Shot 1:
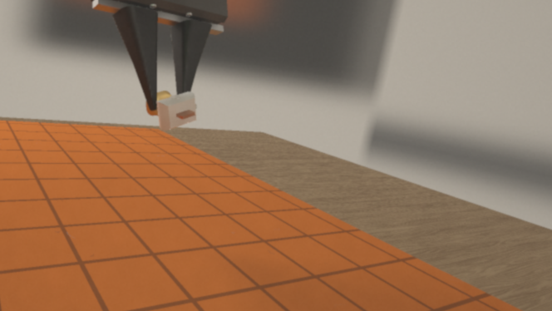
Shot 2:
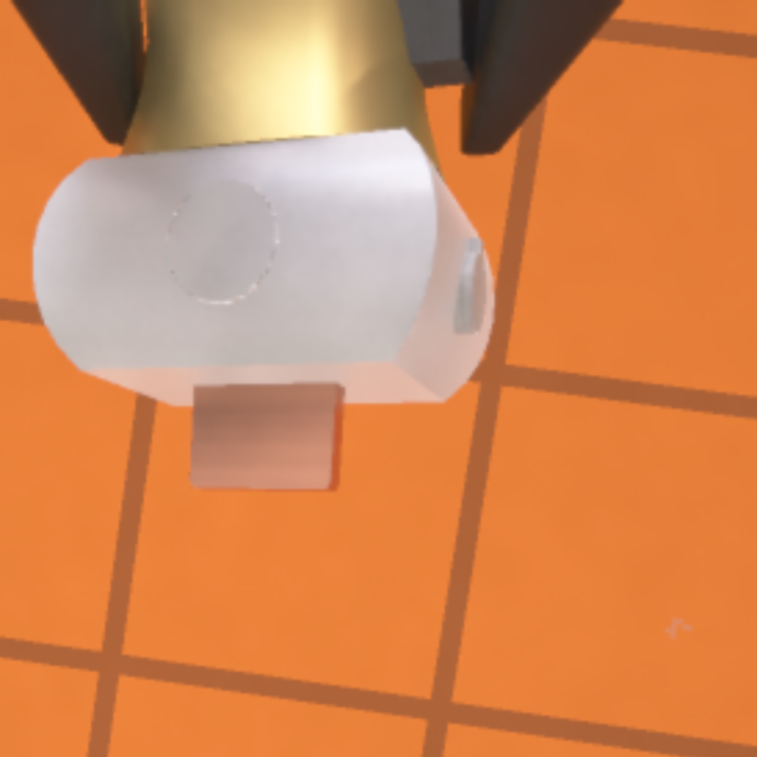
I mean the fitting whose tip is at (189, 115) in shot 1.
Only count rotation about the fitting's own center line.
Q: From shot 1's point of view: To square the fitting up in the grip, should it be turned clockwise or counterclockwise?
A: clockwise
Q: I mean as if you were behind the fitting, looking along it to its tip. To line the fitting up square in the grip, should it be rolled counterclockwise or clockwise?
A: counterclockwise
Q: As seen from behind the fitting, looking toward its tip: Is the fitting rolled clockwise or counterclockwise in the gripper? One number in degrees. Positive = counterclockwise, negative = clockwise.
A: -19
